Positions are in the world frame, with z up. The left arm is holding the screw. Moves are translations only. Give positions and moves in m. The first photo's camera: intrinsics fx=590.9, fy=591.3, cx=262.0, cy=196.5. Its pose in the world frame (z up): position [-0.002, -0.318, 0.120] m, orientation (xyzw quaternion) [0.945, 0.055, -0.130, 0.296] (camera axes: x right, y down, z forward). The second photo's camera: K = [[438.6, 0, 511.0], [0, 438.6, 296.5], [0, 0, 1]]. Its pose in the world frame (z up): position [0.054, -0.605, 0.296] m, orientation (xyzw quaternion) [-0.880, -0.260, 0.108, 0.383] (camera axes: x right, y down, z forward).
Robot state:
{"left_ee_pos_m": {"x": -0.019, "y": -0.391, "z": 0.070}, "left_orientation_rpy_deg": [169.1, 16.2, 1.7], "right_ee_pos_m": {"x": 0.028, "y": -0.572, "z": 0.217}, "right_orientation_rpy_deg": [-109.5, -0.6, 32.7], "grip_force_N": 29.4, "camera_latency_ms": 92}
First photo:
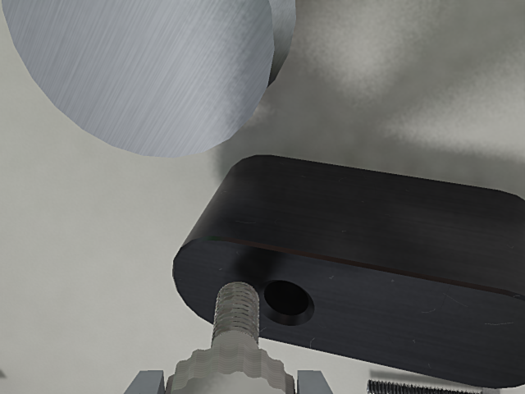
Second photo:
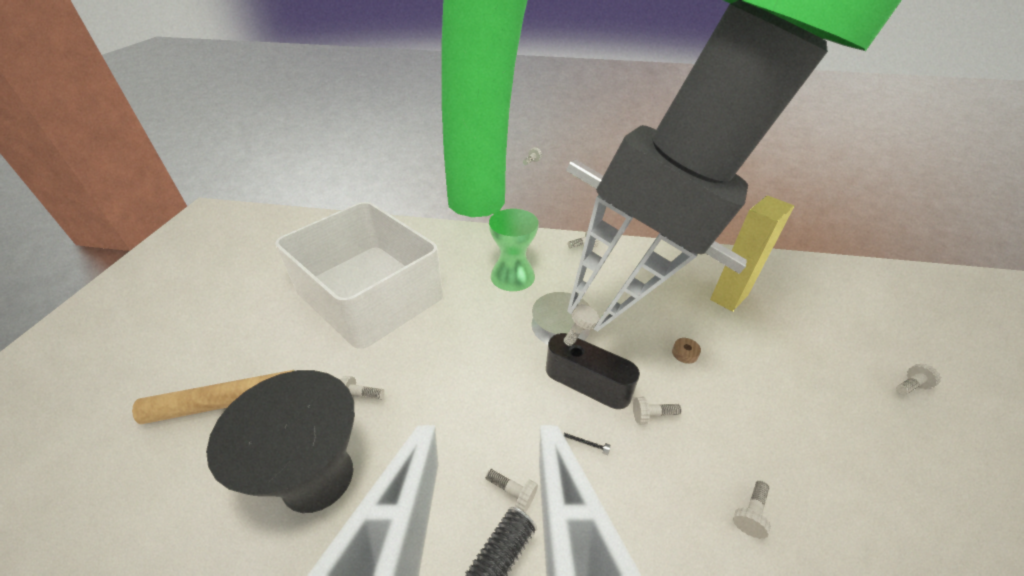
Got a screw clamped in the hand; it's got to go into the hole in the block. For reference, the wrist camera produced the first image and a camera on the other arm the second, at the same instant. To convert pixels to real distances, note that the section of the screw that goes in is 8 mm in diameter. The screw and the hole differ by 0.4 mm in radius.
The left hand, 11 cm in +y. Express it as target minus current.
{"x": 0.000, "y": 0.110, "z": 0.000}
